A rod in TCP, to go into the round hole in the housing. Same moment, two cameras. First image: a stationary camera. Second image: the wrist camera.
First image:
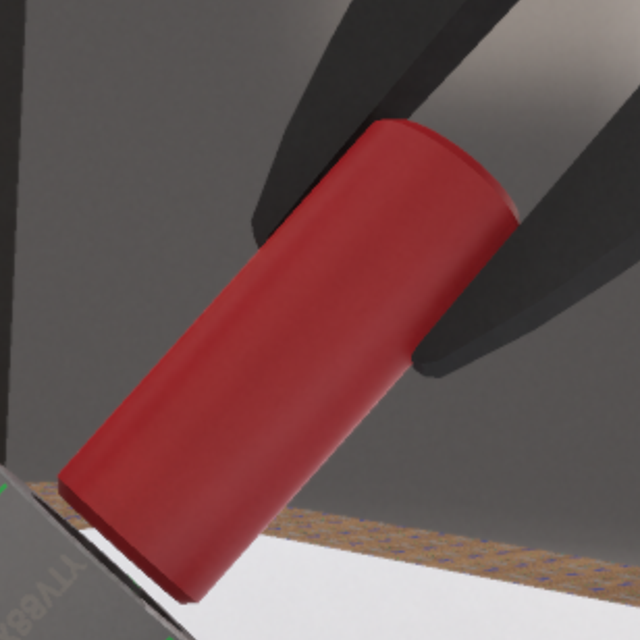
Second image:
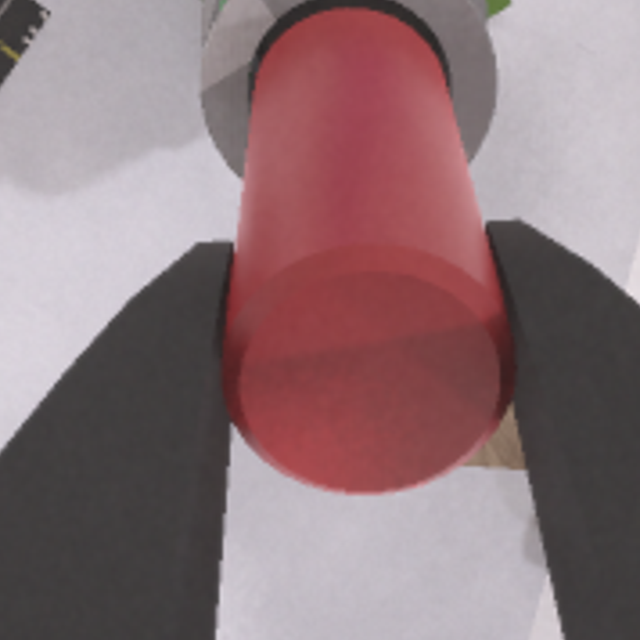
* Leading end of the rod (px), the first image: (118, 548)
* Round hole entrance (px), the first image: (106, 561)
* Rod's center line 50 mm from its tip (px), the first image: (350, 288)
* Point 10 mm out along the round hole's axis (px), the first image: (153, 509)
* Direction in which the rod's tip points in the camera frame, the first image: [-0.67, 0.74, -0.02]
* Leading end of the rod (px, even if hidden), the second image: (350, 96)
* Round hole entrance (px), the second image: (349, 90)
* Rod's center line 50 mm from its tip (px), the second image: (362, 267)
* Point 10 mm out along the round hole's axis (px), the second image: (351, 116)
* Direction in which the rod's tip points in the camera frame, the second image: [-0.06, -0.41, 0.91]
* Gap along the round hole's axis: 2.6 mm
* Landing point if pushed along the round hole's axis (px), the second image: (349, 90)
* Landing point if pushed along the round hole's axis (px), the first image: (106, 561)
